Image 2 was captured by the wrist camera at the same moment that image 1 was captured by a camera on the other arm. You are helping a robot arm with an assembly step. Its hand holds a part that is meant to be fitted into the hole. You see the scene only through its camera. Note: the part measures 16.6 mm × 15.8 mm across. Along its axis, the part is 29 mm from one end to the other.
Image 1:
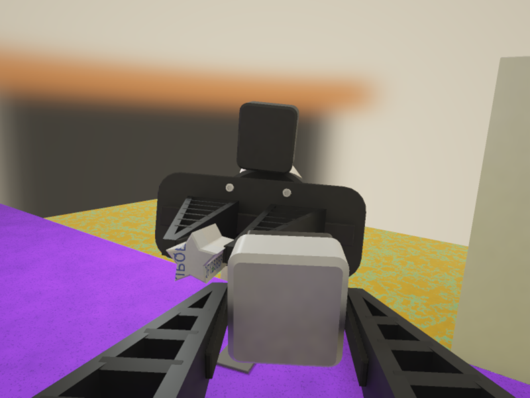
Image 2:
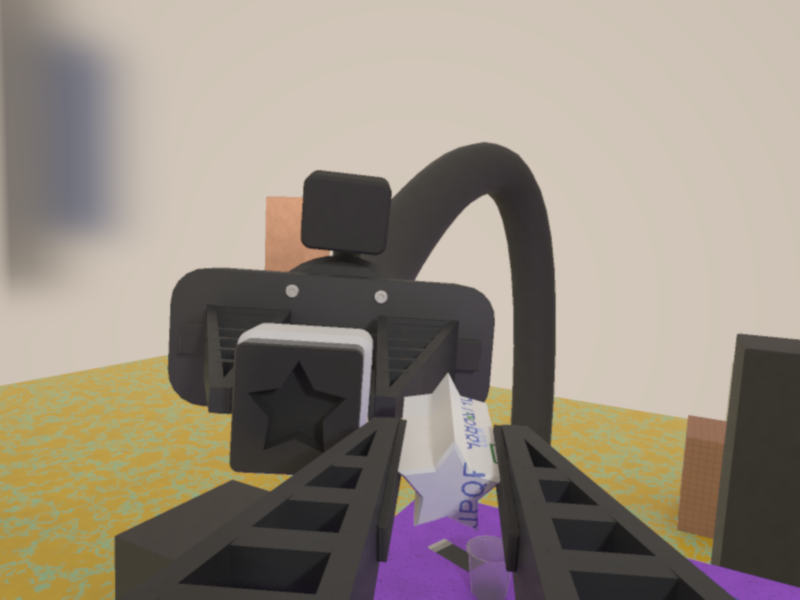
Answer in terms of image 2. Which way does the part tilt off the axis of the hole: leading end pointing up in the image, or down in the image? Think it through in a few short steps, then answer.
Leading end at [444, 411]
20 mm back along its center line: [447, 462]
If it were straight, that would be at [457, 442]
The difference has a component of 21.3 px down in the image
At about 5.76 px/mm, that's 21.3 / 5.76 = 3.7 mm
Its tail end leans asin(3.7 / 20) = 11° that way, so its leading end points up in the image
=> Up
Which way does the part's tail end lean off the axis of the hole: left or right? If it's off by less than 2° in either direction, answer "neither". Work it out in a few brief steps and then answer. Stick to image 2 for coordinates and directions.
Leading end at [444, 411]
20 mm back along its center line: [447, 462]
If it were straight, that would be at [457, 442]
The difference has a component of 9.4 px left
At about 5.86 px/mm, that's 9.4 / 5.86 = 1.6 mm
Its tail end leans asin(1.6 / 20) = 5° that way, so its leading end points right
=> Left
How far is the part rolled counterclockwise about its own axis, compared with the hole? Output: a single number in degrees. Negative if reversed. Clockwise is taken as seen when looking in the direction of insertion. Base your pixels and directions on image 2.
0
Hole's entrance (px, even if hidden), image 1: [287, 273]
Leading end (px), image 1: [190, 260]
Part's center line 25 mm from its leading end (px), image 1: [212, 247]
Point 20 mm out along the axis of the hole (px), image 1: [287, 249]
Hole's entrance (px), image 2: [296, 411]
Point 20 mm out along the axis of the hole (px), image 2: [278, 442]
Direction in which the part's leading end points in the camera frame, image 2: [0.02, -0.26, 0.97]
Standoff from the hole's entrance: 1.6 mm
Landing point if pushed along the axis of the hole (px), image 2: [443, 409]
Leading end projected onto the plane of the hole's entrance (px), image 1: [189, 262]
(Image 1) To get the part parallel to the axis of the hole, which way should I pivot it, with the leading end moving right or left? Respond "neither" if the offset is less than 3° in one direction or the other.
Right
